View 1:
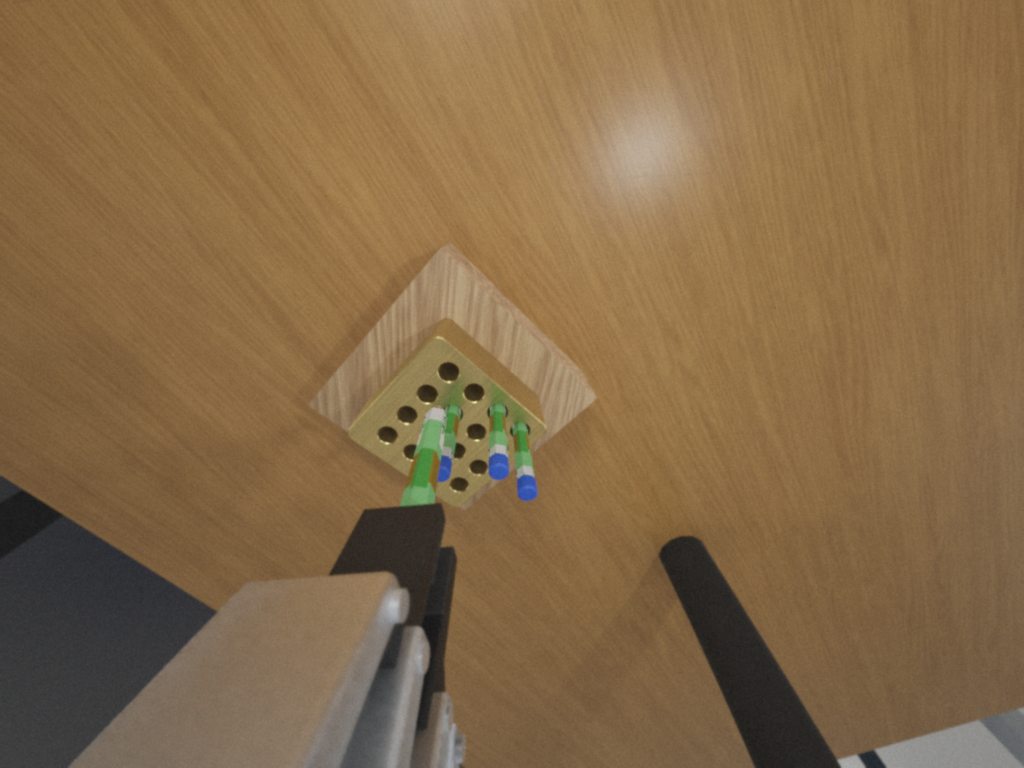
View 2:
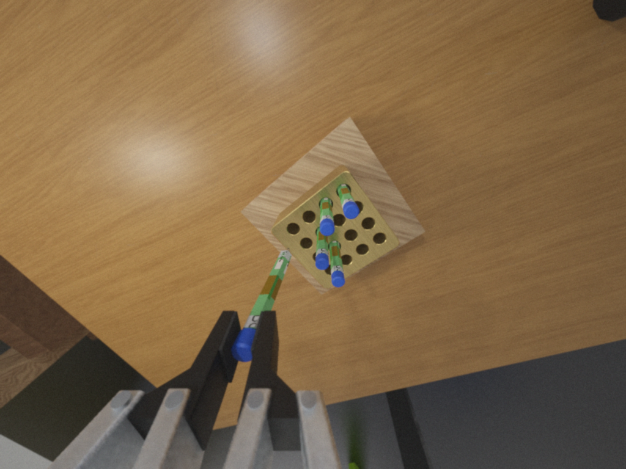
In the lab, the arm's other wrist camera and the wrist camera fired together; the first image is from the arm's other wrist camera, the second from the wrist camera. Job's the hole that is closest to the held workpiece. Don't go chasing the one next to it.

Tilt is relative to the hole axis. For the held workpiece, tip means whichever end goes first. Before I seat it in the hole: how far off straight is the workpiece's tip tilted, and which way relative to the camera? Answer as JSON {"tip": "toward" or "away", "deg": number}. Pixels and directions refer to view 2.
{"tip": "away", "deg": 2.4}

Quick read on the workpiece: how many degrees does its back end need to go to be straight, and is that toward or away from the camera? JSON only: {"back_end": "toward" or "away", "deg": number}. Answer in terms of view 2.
{"back_end": "away", "deg": 2.4}

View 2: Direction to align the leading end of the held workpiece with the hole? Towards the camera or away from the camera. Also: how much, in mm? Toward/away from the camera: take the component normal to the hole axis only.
Towards, 0.3 mm

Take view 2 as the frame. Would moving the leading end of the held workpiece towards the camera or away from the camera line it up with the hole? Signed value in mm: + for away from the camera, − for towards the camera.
-0.3
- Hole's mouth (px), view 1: (448, 372)
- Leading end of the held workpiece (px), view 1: (438, 404)
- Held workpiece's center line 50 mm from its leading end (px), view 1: (426, 462)
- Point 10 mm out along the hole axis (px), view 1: (446, 379)
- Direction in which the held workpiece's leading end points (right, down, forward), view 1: [-0.10, -0.38, 0.92]
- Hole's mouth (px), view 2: (293, 229)
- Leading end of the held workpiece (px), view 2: (288, 248)
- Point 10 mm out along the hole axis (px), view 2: (292, 233)
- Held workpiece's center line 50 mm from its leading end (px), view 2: (273, 283)
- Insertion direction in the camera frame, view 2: [0.04, -0.42, 0.91]
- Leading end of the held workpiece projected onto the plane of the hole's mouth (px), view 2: (294, 229)
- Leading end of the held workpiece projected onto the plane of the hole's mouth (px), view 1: (448, 373)

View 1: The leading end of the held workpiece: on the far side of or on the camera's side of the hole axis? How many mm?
Far side, 1.0 mm

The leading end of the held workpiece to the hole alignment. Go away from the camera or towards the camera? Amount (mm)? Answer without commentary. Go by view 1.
Towards, 1.0 mm
